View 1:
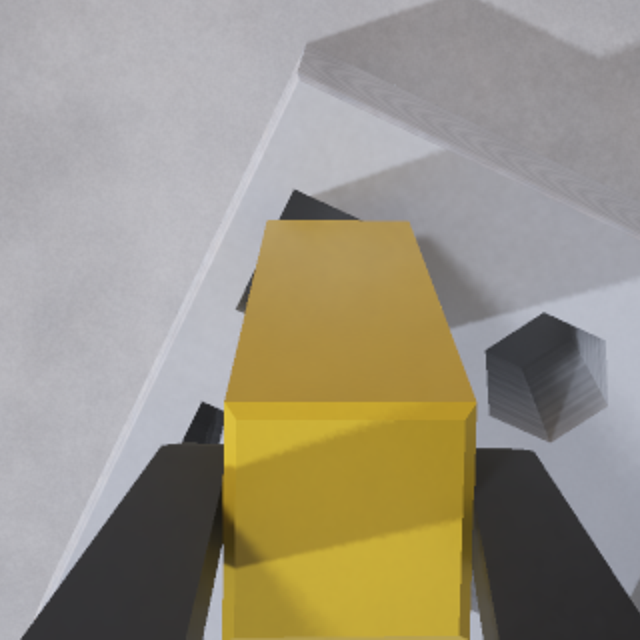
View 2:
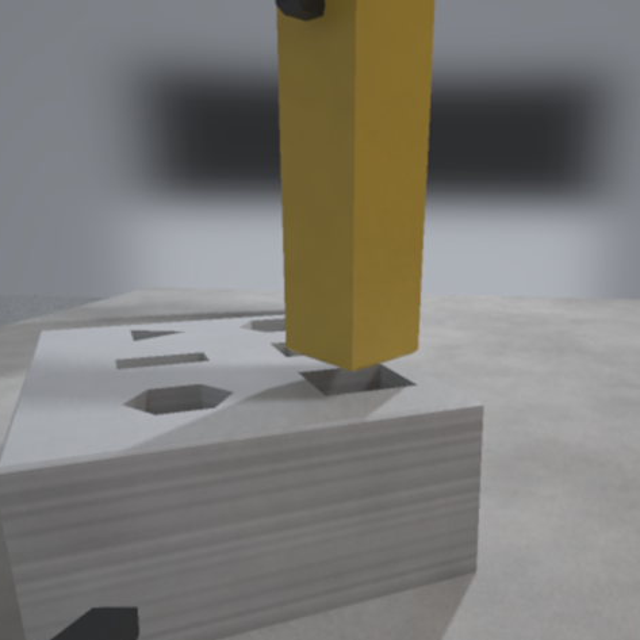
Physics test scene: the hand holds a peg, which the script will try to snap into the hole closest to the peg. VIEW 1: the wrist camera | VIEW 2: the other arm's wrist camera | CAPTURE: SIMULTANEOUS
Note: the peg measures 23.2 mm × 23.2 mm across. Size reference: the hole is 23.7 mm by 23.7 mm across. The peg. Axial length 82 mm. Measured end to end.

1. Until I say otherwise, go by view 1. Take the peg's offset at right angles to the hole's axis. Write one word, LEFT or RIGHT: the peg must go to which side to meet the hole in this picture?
LEFT
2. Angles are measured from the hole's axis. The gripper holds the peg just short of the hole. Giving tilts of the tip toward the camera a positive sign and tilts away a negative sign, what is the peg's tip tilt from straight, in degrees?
-4°
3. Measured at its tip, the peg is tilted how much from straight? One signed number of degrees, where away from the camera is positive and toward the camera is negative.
+4°
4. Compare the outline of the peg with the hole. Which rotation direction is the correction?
Clockwise
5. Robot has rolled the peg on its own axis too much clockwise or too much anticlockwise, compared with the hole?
anticlockwise
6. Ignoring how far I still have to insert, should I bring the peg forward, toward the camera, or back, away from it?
I should bring it back.
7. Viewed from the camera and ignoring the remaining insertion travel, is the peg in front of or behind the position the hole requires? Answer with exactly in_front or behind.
in_front
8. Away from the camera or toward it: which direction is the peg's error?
Toward the camera.
